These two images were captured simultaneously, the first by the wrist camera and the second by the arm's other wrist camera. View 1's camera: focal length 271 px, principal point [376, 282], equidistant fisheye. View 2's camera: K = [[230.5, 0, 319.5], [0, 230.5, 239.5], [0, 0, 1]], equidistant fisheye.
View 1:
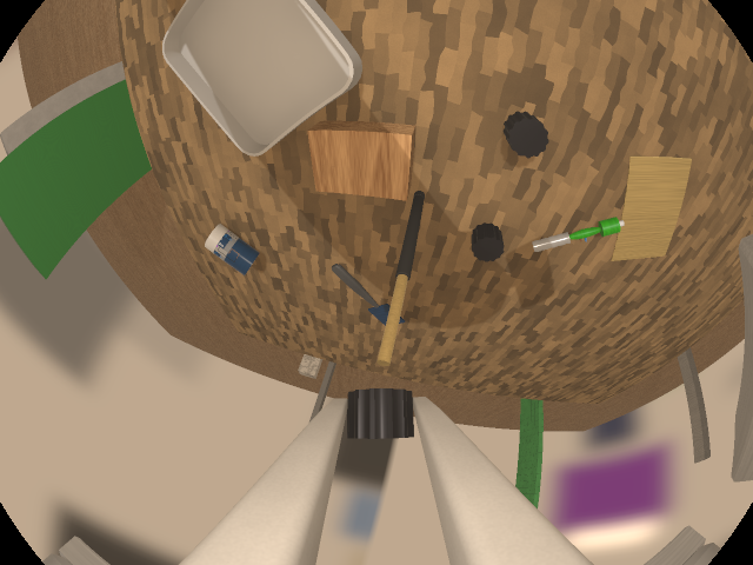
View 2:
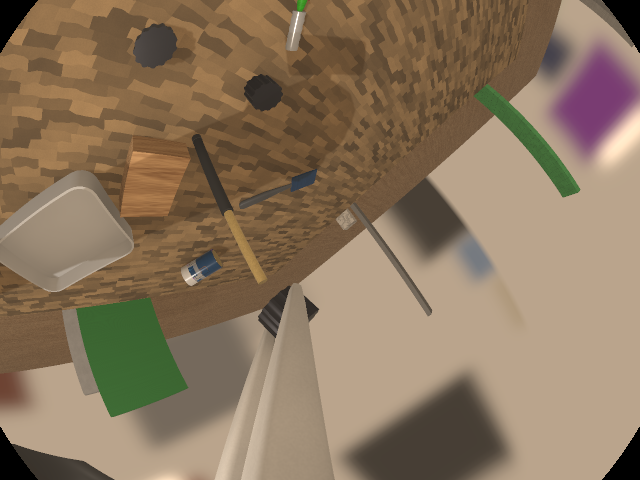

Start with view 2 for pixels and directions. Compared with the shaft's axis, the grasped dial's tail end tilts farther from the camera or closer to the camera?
closer
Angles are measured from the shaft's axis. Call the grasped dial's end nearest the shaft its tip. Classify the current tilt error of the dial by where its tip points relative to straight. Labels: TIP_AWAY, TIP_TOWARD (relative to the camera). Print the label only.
TIP_AWAY
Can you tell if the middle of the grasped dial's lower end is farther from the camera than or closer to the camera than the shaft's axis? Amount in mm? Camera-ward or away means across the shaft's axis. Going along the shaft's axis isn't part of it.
2 mm closer
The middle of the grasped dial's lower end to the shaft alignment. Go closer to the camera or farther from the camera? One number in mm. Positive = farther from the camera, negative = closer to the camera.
2
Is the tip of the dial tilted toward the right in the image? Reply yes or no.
no
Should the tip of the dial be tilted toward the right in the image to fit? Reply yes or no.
yes
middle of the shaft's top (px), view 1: [383, 363]
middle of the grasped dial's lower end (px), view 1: [380, 393]
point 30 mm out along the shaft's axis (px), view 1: [367, 428]
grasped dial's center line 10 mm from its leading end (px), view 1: [380, 417]
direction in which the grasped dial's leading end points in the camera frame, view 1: [-0.01, -0.85, 0.53]
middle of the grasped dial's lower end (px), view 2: [276, 303]
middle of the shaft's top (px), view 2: [263, 281]
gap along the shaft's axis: 14 mm
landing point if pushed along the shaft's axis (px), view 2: [263, 280]
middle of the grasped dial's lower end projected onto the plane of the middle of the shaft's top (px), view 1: [387, 363]
